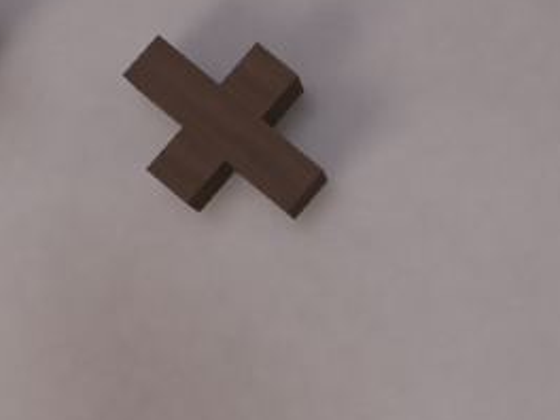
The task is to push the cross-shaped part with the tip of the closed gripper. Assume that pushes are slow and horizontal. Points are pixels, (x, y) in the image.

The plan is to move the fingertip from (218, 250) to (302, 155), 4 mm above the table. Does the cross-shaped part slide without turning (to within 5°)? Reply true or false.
false
